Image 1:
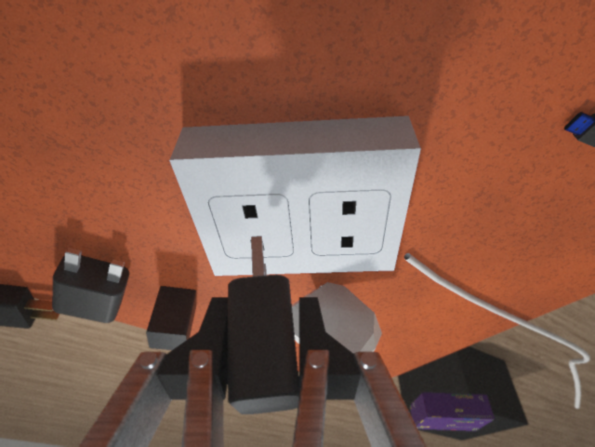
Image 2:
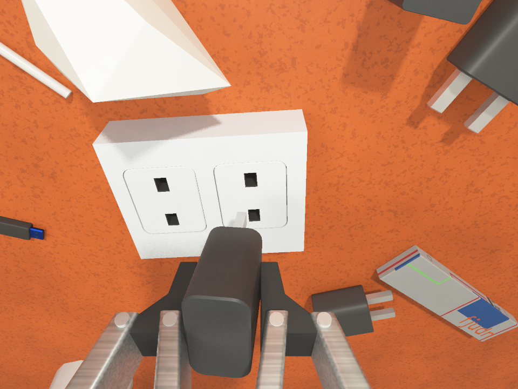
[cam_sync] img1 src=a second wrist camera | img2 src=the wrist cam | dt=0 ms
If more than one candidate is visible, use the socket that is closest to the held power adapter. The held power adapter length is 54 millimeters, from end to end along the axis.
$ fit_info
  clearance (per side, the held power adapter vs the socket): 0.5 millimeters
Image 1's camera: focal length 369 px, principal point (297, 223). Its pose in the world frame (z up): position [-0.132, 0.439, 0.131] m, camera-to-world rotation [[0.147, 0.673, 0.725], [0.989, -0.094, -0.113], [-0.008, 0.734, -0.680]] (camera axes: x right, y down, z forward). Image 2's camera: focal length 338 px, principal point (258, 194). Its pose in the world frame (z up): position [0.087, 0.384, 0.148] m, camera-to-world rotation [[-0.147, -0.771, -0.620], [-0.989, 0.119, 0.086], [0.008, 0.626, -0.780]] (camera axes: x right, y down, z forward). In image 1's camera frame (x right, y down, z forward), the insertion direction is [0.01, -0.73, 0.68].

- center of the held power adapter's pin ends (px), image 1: (259, 253)
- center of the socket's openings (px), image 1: (253, 229)
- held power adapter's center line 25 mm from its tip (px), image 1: (262, 315)
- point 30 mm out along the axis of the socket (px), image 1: (247, 286)
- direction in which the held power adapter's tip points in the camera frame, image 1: [-0.10, -0.84, 0.54]
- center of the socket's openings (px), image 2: (252, 198)
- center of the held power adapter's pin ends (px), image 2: (242, 238)
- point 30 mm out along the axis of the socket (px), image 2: (252, 244)
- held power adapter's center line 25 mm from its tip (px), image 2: (233, 276)
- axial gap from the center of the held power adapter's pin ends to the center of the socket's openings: 19.3 mm
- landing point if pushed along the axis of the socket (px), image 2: (243, 209)
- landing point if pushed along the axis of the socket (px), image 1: (262, 218)
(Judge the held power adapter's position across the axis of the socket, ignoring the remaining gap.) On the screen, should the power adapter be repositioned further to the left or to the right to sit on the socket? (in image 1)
It should be repositioned further to the left.
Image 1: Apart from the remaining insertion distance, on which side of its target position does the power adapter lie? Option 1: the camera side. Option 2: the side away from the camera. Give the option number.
1
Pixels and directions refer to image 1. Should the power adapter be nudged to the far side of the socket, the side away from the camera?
Yes
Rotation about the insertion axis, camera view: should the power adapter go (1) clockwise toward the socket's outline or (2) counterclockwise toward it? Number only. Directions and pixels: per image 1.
2
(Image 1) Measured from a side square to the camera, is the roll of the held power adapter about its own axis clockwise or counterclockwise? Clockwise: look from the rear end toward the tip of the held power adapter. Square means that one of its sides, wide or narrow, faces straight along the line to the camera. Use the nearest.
counterclockwise
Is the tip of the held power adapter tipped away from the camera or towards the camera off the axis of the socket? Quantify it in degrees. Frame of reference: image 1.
9° towards
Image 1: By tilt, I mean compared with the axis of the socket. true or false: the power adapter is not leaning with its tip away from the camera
true
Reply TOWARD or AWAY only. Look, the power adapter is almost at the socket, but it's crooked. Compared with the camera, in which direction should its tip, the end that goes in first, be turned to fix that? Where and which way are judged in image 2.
TOWARD
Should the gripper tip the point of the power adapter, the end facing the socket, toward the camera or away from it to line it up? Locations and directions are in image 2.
Toward the camera
